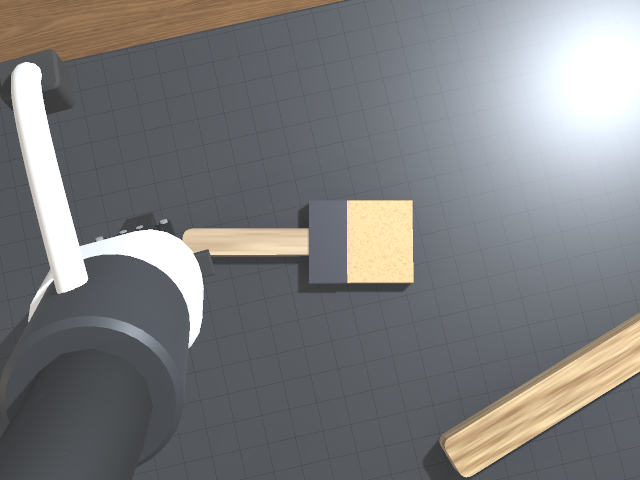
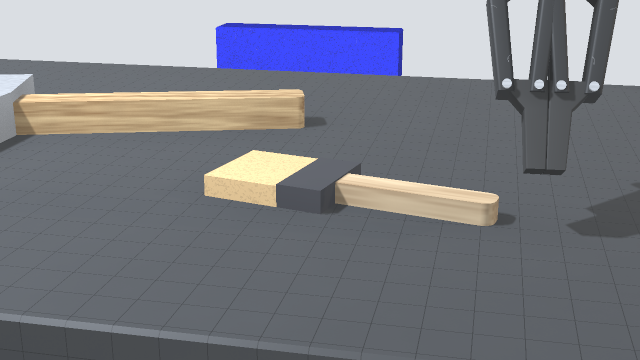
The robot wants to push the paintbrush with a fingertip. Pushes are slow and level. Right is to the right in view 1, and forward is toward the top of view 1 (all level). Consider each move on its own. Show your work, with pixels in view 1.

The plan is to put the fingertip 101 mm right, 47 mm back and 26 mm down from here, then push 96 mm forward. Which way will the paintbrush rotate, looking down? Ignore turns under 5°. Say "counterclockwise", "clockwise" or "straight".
Center of mass: (322, 242)
Path: (298, 300) to (298, 162)
Looking along the push, its line passes 17 mm left of the center of mass.
Pushing on the left turns it clockwise.
Answer: clockwise

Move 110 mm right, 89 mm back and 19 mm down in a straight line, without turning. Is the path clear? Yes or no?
Path of the gripper's tip: (143, 228) to (309, 363)
Height above the table: 32 mm to 12 mm
Nothing is in the way.
Answer: Yes

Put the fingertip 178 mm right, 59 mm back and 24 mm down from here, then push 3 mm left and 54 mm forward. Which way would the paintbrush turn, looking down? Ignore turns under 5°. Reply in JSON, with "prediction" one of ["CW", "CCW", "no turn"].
Center of mass: (322, 242)
Path: (409, 318) to (404, 239)
Looking along the push, its line passes 57 mm right of the center of mass.
Pushing on the right turns it counterclockwise.
Answer: {"prediction": "CCW"}

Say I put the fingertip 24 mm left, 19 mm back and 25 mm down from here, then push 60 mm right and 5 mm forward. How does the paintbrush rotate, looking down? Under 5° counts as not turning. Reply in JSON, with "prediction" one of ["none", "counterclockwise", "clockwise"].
Center of mass: (322, 242)
Path: (115, 259) to (202, 251)
The line of the push goes through the center of mass.
That leaves almost no lever to turn it.
Answer: {"prediction": "none"}

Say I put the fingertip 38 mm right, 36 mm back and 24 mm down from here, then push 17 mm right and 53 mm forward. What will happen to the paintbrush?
Center of mass: (322, 242)
Path: (205, 284) to (231, 206)
Looking along the push, its line passes 67 mm left of the center of mass.
Pushing on the left turns it clockwise.
Answer: It slides, and turns clockwise by about 25° (seen from above).

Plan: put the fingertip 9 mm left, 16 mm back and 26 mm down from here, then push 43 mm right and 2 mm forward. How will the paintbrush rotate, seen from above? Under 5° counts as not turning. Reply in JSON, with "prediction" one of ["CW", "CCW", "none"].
Center of mass: (322, 242)
Path: (137, 256) to (200, 253)
Looking along the push, its line passes 3 mm right of the center of mass.
That leaves almost no lever to turn it.
Answer: {"prediction": "none"}

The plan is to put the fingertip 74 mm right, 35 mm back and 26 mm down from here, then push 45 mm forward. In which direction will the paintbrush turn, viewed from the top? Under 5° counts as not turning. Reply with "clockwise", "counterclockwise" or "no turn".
Center of mass: (322, 242)
Path: (258, 283) to (259, 218)
Looking along the push, its line passes 44 mm left of the center of mass.
Pushing on the left turns it clockwise.
Answer: clockwise

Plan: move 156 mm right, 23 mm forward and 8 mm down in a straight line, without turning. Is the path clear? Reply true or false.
Path of the gripper's tip: (143, 228) to (378, 195)
Height above the table: 32 mm to 24 mm
Nothing is in the way.
Answer: true
